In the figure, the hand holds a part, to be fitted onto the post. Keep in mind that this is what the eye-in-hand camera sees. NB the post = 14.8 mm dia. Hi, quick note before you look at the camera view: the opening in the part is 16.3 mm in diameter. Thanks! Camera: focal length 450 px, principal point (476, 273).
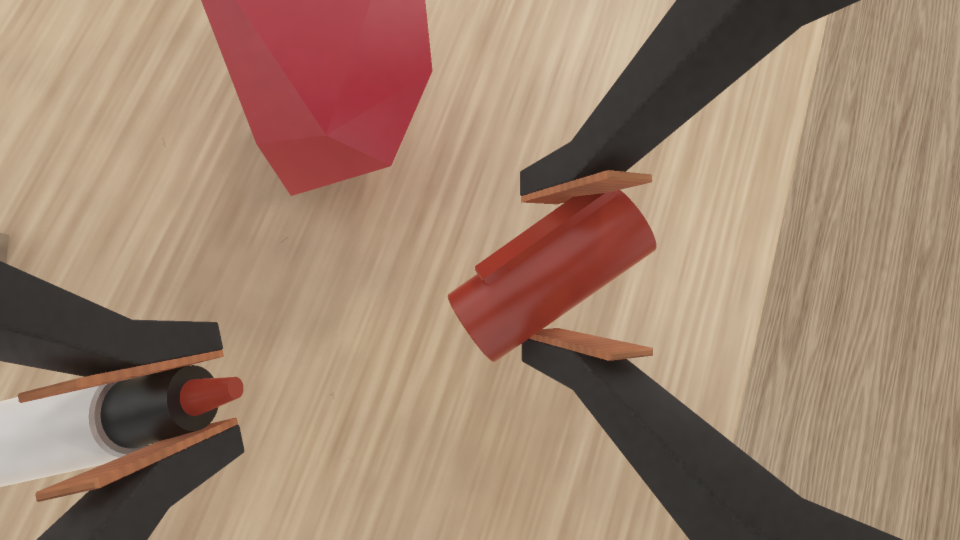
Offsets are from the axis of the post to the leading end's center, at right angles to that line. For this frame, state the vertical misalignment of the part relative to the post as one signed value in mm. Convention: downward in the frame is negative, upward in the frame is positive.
+0.7 mm
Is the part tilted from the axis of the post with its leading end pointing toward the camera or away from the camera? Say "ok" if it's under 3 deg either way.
toward
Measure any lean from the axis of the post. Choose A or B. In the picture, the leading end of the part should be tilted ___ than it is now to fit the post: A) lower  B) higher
B
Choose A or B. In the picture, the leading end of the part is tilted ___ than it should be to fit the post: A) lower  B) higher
A
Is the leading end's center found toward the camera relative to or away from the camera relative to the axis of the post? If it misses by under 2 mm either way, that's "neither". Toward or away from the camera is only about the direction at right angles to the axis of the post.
away
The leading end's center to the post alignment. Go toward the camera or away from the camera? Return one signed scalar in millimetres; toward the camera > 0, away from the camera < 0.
+26.8
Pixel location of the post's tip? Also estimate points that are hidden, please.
(235, 387)
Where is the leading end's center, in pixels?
(470, 328)
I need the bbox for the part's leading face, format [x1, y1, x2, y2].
[447, 294, 494, 362]
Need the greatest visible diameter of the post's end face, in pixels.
22
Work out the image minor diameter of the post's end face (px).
16
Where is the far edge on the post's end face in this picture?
(243, 385)
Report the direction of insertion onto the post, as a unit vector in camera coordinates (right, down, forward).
[-0.96, 0.25, 0.16]
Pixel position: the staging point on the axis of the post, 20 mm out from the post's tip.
(325, 366)
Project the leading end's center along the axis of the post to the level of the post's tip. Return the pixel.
(308, 367)
